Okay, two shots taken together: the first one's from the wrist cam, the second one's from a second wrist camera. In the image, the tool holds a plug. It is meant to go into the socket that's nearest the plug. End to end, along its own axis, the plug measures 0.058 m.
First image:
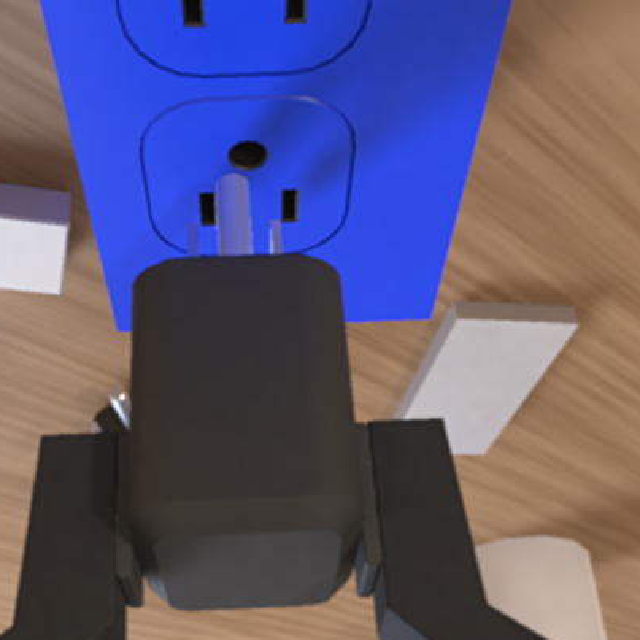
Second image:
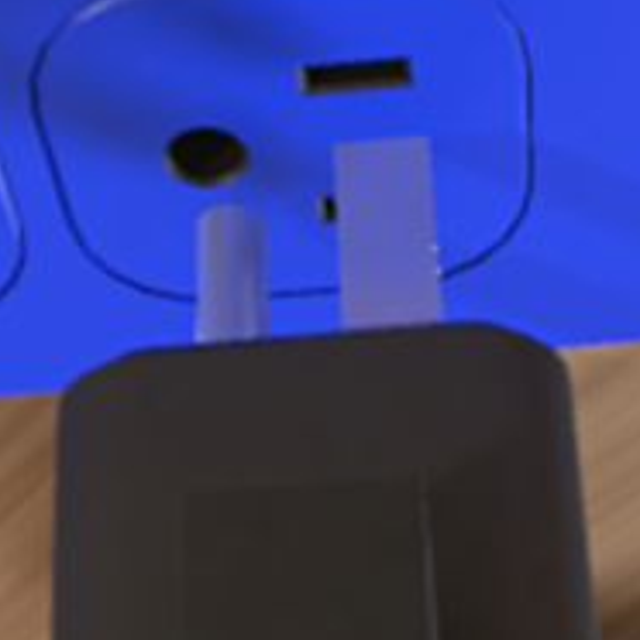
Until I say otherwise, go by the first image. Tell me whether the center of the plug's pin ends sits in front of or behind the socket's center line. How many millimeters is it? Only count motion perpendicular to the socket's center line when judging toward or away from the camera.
behind, 1 mm
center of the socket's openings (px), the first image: x=248, y=184
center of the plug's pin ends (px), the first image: x=233, y=210
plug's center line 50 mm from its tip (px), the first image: x=246, y=513
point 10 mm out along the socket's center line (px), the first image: x=251, y=236
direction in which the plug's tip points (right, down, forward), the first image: [-0.05, -0.89, 0.44]
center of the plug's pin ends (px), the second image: x=315, y=214
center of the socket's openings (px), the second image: x=289, y=150
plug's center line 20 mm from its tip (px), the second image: x=324, y=450
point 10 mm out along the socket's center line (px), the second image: x=293, y=262
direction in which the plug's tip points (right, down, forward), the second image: [-0.05, -0.89, 0.44]
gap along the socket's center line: 4 mm
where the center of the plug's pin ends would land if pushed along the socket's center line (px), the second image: x=313, y=173
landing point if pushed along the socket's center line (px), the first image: x=232, y=191
